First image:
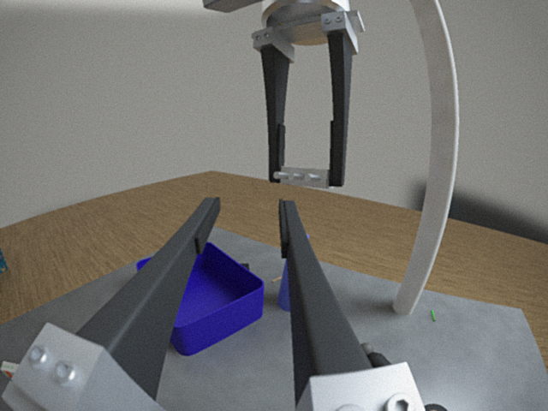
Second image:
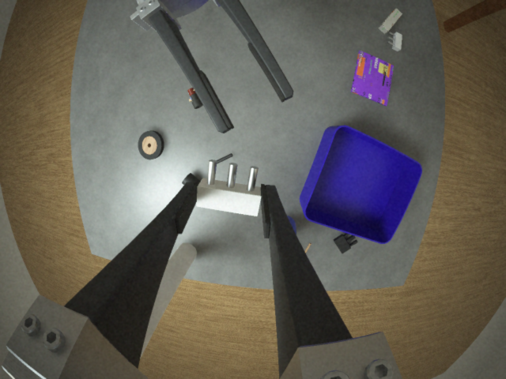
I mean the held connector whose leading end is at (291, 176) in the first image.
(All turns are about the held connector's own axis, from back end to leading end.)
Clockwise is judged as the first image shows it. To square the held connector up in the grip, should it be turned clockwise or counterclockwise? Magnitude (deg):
Counterclockwise, 2.2 degrees
